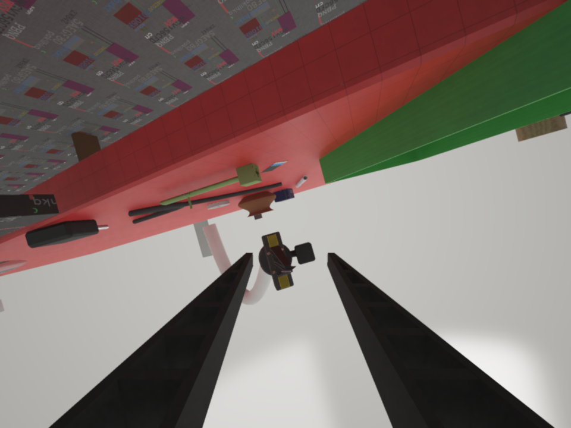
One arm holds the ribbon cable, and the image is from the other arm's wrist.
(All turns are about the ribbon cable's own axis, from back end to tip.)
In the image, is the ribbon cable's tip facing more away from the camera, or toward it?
Toward
